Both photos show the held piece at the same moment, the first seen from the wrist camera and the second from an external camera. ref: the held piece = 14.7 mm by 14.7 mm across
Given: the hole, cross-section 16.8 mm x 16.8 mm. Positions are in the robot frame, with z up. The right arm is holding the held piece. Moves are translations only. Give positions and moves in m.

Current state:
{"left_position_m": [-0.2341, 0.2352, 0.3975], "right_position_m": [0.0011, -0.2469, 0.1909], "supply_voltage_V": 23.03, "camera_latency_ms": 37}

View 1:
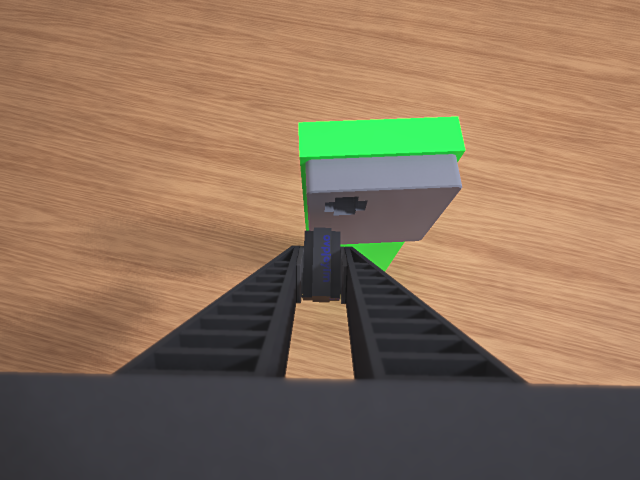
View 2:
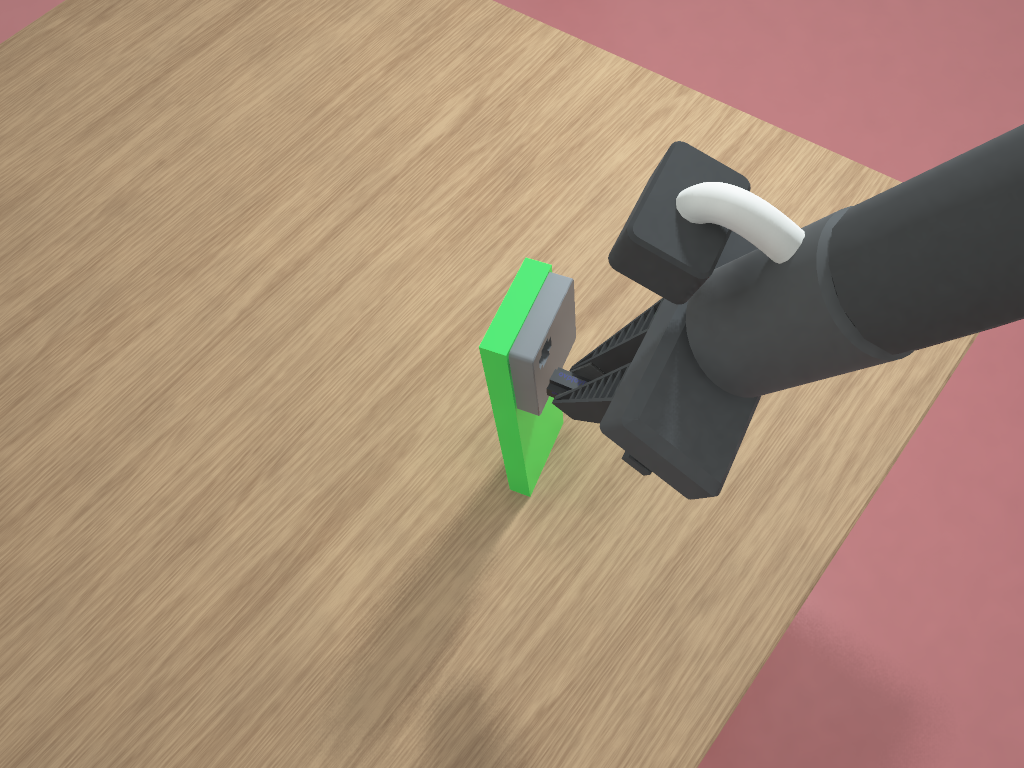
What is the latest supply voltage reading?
23.03 V
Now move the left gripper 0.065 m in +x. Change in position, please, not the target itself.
[0.0650, 0.0000, 0.0000]
